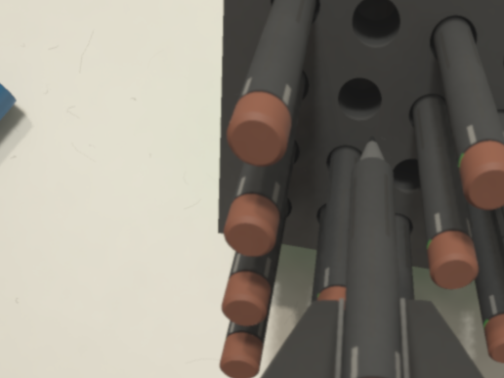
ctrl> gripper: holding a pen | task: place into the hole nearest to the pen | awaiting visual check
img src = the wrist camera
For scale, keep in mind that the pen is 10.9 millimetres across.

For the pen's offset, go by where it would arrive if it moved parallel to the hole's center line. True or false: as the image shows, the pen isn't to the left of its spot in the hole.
True

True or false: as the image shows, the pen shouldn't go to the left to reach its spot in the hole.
False
